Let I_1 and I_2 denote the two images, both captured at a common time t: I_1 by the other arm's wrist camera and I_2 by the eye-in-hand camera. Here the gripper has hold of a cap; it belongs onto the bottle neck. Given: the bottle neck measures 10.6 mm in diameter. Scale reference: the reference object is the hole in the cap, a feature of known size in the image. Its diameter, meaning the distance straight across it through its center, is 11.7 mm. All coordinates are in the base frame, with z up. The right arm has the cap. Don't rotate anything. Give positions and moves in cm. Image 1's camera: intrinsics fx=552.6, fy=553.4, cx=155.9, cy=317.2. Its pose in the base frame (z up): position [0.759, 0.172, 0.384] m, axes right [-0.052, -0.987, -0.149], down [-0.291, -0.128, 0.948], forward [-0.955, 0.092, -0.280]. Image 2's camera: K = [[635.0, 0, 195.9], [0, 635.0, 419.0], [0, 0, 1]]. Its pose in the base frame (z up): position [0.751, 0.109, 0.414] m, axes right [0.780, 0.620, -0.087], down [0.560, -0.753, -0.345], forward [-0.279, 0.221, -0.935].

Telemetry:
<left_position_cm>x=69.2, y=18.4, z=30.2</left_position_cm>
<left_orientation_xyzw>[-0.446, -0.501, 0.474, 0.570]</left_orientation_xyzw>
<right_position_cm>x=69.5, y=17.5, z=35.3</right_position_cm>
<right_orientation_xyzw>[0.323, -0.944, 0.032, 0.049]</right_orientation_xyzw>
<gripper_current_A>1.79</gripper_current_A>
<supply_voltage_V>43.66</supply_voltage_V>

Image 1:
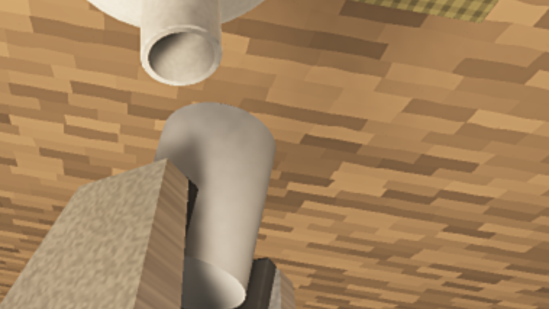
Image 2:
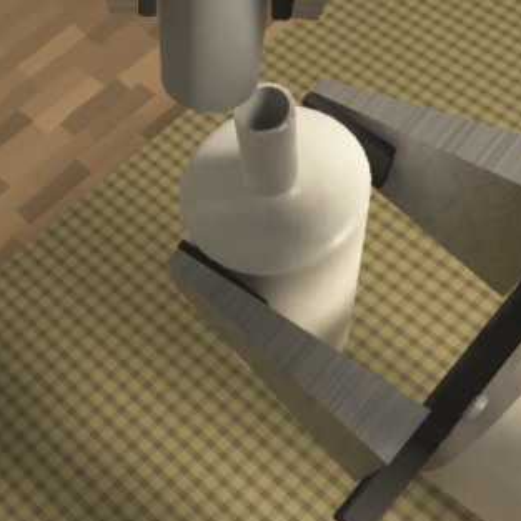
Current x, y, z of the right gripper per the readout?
x=69.5, y=17.5, z=35.3

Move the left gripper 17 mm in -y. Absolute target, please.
x=69.2, y=16.7, z=30.2

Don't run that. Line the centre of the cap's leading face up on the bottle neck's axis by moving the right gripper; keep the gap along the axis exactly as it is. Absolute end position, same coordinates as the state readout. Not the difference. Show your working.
Now at x=69.5, y=17.5, z=35.3
Move by x=0.6, y=0.5, z=0.1
x: 69.5 + 0.6 = 70.1
y: 17.5 + 0.5 = 18.0
z: 35.3 + 0.1 = 35.4
Answer: x=70.1, y=18.0, z=35.4
